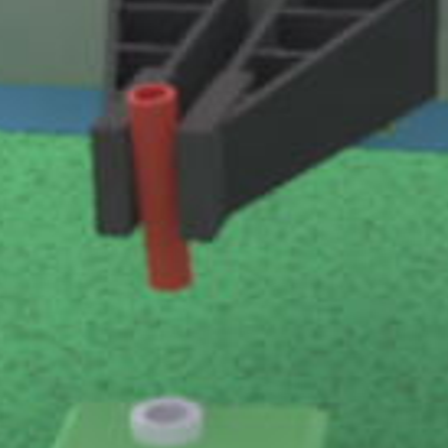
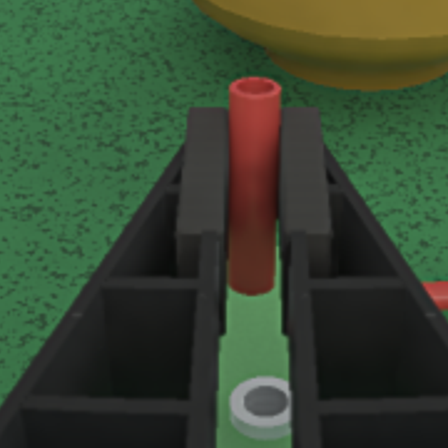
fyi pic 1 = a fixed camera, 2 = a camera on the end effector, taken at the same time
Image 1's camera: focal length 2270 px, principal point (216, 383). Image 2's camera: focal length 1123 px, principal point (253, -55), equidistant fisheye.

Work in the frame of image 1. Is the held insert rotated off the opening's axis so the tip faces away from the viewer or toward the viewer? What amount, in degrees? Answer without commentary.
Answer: Away, 6°
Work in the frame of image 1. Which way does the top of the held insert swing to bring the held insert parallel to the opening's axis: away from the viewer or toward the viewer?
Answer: Away
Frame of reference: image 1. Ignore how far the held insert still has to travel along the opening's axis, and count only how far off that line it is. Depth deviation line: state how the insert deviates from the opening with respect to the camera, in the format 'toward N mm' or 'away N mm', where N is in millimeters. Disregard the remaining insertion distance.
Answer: toward 1.8 mm
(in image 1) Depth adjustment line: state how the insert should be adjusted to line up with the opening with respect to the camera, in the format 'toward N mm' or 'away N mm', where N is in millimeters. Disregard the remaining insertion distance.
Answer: away 1.8 mm
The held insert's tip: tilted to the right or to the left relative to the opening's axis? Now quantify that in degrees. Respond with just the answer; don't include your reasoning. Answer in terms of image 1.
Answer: Right, 3°
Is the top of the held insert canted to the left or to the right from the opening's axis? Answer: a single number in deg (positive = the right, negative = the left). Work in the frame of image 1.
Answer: -3
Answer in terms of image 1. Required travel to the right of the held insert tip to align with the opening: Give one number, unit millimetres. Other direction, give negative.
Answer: -1.5
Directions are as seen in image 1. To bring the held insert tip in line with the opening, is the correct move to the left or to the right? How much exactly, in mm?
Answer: Left, 1.5 mm
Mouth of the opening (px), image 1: (166, 413)
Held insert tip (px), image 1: (170, 281)
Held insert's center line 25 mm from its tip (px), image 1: (153, 116)
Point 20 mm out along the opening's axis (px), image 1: (159, 284)
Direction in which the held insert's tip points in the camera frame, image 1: [0.08, 0.85, 0.52]
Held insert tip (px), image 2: (251, 283)
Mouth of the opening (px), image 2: (265, 401)
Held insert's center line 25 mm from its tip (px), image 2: (254, 111)
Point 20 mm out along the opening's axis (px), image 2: (266, 296)
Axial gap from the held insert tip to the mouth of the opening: 21.2 mm
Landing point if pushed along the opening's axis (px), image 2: (251, 394)
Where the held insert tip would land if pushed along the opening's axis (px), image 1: (177, 418)
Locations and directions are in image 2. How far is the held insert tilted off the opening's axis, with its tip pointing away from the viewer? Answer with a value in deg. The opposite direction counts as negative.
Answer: -7
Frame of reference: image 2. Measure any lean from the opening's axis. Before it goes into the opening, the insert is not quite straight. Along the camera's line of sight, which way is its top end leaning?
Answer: Away from the camera
